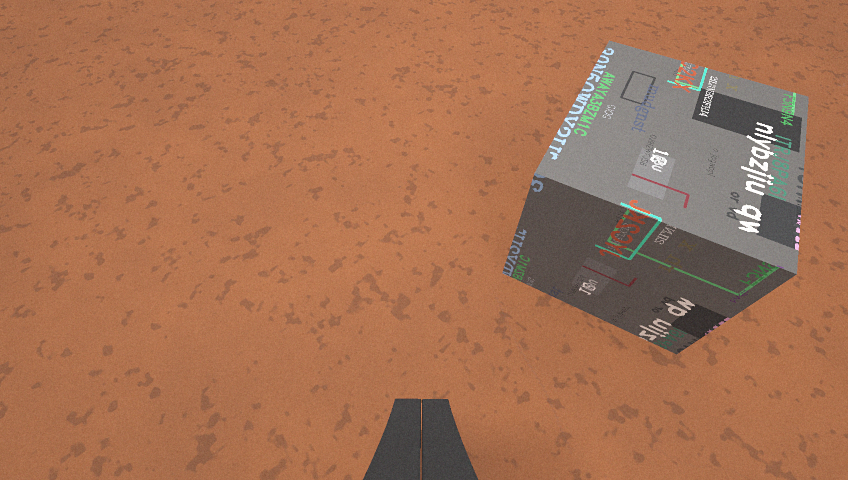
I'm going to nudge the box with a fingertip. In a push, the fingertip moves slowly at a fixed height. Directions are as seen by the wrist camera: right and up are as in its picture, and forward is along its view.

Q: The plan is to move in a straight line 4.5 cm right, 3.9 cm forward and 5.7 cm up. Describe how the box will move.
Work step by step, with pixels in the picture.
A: The push goes from (421, 405) to (549, 202).
In the picture, it goes mostly up.
The center of mass is at (641, 192). Projected to the push's height, it's at (646, 185).
The push's line passes left of the center of mass.
Pushing up, left of the center of mass, turns it clockwise.
Answer: It slides, and turns clockwise by about 10° (seen from above).
